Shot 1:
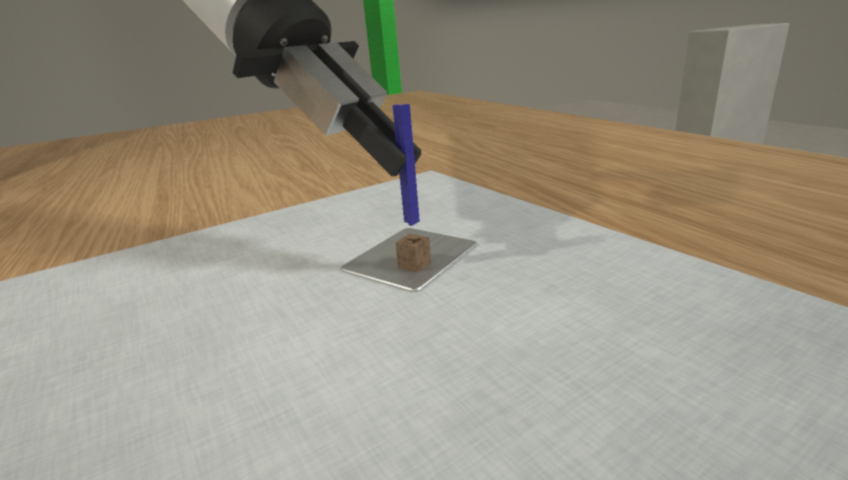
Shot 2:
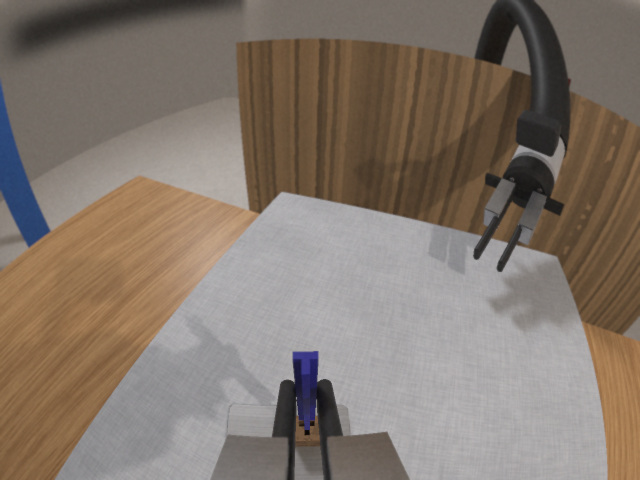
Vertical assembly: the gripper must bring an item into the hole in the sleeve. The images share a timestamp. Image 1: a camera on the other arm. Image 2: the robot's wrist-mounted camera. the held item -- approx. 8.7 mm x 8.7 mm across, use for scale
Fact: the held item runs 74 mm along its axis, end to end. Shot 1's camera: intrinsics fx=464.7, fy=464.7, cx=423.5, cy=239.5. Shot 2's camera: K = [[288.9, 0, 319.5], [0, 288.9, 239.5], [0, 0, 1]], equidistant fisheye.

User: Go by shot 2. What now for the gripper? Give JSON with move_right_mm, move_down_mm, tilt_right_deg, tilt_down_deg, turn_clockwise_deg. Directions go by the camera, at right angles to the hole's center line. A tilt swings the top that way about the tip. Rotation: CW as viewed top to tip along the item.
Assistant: {"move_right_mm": -0.1, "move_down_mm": -0.1, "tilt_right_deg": 0, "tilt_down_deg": 0, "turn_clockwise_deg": 0}

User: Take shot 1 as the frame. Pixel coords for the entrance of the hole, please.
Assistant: [412, 239]

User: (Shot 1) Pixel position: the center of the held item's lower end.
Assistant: [410, 222]

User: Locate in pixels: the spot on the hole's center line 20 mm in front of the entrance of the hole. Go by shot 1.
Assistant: [409, 211]

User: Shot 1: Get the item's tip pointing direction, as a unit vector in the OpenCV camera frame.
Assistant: [0.07, 0.91, 0.41]

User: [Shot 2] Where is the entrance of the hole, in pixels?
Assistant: [307, 428]

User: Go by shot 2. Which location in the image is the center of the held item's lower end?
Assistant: [307, 422]

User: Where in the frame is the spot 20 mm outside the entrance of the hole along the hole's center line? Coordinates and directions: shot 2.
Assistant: [306, 418]

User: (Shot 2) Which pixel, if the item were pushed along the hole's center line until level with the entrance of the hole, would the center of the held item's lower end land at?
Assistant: [307, 428]

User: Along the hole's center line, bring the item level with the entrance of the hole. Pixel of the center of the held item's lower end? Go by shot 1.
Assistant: [412, 239]

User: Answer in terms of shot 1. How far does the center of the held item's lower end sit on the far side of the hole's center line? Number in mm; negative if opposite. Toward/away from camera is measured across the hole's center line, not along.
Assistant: 0.0
